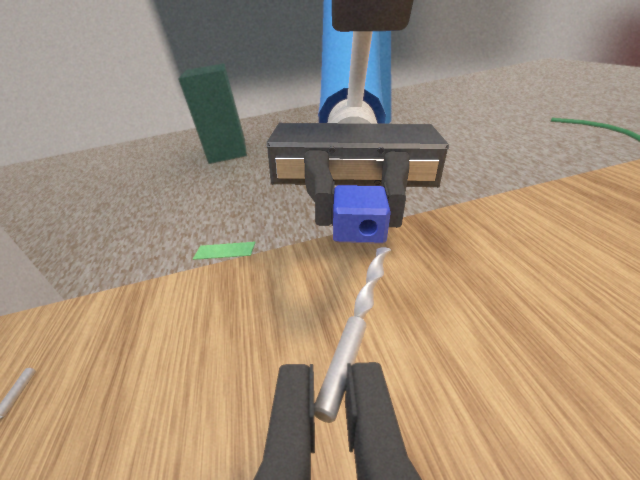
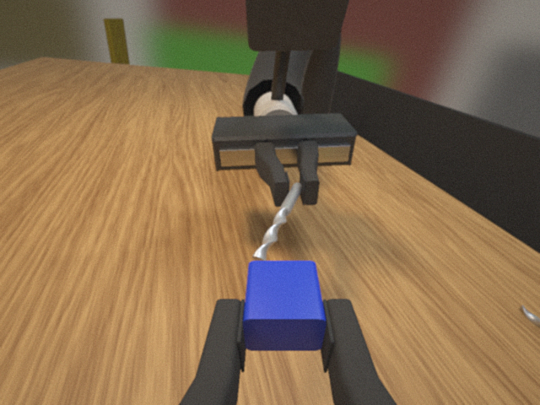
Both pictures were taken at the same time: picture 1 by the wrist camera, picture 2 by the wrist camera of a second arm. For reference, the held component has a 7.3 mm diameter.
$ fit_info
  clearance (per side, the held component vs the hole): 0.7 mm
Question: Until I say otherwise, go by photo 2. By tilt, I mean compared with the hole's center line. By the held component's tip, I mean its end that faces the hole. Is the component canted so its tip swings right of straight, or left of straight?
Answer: Left
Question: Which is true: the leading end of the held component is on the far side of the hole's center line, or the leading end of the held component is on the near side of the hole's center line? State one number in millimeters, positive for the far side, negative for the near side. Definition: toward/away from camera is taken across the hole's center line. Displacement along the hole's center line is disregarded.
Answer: 5.0
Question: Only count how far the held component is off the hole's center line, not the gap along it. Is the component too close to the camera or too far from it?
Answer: Too far
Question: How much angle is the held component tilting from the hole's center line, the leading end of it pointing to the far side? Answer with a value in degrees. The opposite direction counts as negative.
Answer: -3
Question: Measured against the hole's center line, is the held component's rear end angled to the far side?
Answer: Yes
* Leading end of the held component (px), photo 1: [383, 250]
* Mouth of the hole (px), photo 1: [368, 227]
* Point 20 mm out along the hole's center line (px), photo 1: [371, 251]
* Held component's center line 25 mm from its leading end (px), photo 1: [370, 286]
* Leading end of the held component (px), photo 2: [259, 259]
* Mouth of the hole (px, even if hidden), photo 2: [273, 272]
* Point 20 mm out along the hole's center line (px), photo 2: [273, 241]
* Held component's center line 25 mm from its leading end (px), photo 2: [274, 230]
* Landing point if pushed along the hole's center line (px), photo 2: [258, 279]
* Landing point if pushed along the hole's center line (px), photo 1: [381, 236]
